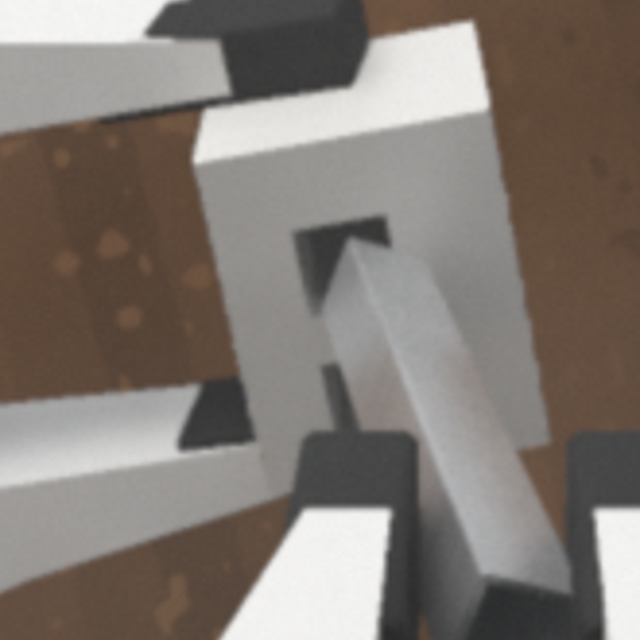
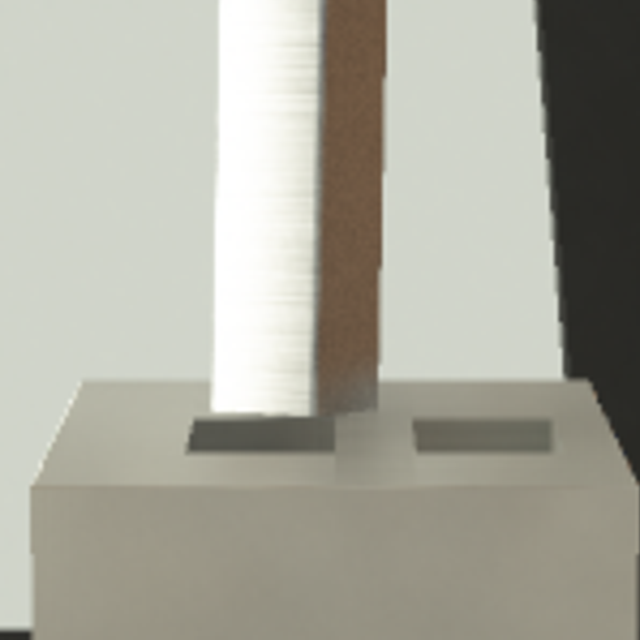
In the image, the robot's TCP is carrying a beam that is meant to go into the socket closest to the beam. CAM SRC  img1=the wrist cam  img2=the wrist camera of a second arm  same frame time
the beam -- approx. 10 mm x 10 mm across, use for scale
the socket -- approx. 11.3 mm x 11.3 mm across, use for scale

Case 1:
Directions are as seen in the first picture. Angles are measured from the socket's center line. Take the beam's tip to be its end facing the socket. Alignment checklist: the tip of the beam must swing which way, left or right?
right
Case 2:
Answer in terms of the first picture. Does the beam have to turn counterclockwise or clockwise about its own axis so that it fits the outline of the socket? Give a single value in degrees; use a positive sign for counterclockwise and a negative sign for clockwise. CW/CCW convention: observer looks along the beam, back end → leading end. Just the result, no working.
30.9
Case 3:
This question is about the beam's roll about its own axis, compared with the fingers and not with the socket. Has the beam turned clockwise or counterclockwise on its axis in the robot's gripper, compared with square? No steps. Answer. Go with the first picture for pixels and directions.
Clockwise
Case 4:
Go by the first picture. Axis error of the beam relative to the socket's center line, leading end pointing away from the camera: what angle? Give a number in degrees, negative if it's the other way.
0.2
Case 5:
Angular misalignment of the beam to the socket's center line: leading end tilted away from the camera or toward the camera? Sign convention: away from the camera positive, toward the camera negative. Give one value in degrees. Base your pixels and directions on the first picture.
0.2
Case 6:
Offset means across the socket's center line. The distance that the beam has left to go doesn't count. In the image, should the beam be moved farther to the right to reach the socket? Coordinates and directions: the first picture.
No
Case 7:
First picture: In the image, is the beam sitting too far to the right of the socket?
Yes
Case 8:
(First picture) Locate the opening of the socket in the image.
(347, 266)
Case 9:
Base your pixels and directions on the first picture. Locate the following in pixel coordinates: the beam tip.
(373, 286)
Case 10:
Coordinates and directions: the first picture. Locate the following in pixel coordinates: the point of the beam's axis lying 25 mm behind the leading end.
(407, 371)
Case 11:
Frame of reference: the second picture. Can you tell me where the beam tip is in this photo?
(295, 409)
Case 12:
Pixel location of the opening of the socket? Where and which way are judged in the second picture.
(262, 434)
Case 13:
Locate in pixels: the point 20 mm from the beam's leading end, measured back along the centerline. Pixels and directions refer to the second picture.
(301, 156)
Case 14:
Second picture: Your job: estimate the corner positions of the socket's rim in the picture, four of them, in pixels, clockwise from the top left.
(194, 418), (334, 418), (334, 452), (185, 452)
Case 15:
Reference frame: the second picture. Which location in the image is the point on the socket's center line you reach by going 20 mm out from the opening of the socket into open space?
(261, 181)
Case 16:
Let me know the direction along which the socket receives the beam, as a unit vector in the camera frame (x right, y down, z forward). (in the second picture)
[0.00, 0.99, 0.15]
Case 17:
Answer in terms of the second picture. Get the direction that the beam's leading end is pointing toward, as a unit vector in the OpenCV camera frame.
[-0.02, 1.00, 0.01]
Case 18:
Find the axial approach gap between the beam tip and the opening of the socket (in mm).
1.5
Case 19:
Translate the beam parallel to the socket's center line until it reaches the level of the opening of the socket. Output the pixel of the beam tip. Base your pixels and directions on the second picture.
(295, 426)
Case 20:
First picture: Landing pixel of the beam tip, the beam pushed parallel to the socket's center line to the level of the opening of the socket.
(373, 282)
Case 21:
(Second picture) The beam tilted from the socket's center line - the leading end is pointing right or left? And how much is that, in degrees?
1.5 degrees left
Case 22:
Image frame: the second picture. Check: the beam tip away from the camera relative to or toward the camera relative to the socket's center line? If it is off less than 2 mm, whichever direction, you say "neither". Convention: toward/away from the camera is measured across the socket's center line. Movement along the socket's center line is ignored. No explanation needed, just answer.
Away
